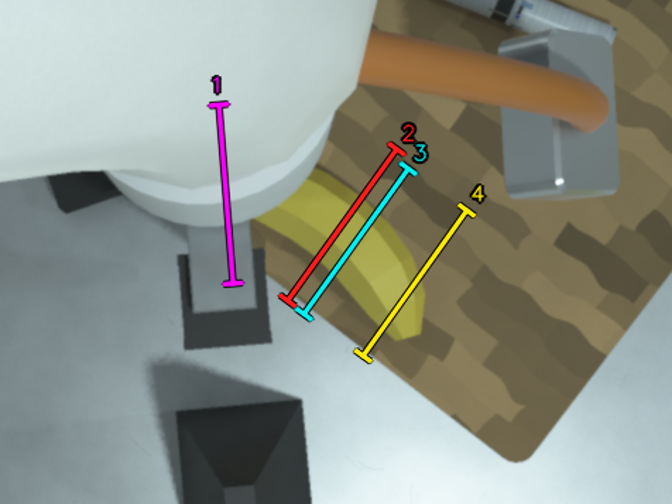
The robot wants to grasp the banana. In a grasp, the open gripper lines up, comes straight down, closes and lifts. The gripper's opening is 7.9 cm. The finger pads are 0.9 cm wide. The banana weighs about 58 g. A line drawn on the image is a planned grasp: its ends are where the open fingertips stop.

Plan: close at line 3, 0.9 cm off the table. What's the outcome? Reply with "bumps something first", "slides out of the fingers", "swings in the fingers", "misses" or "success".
success
